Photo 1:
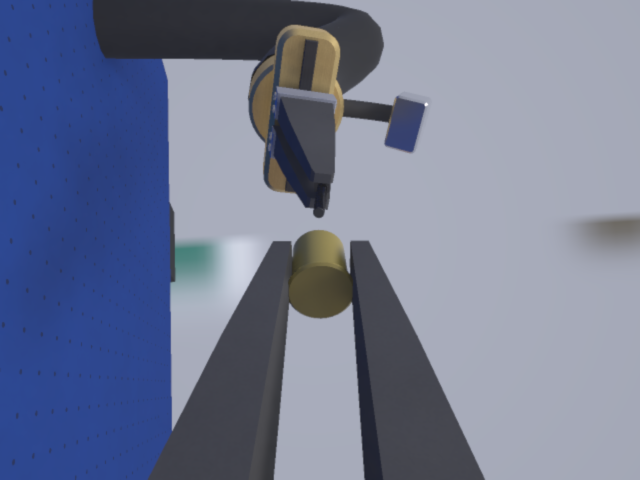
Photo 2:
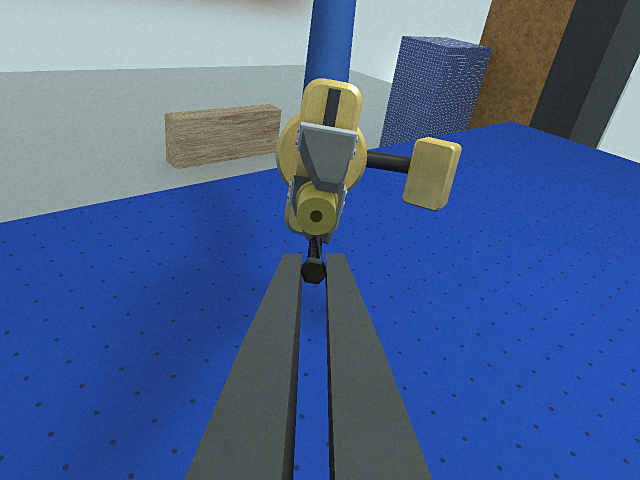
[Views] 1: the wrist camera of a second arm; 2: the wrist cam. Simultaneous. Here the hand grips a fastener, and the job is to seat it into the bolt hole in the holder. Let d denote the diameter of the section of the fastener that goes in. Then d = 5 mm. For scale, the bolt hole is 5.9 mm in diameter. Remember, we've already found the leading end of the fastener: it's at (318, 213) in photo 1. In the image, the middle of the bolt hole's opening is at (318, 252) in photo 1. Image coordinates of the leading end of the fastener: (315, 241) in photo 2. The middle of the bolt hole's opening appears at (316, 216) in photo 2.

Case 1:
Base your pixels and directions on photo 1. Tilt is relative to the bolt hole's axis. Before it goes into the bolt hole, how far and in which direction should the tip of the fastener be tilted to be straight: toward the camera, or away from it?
2° away from the camera
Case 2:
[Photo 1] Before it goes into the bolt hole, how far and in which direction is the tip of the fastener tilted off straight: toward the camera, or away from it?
2° toward the camera
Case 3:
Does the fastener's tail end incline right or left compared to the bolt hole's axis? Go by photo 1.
Right
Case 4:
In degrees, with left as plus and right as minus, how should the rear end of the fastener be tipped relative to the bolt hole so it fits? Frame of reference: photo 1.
+5°
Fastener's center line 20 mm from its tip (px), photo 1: (321, 195)
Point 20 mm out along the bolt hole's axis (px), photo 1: (316, 226)
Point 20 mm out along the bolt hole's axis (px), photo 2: (315, 232)
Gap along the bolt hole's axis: 32.4 mm
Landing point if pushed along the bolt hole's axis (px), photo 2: (316, 214)
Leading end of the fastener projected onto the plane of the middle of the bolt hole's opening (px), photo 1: (321, 252)
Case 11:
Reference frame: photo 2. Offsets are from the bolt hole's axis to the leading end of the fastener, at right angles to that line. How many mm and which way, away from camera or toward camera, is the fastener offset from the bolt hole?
1.2 mm toward the camera.
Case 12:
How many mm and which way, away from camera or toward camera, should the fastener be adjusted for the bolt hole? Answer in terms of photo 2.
1.2 mm away from the camera.
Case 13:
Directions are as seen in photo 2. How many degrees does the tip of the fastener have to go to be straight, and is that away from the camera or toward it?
5°, toward the camera
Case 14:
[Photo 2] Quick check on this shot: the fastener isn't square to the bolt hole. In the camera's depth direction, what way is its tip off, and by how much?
Away from the camera, 5°
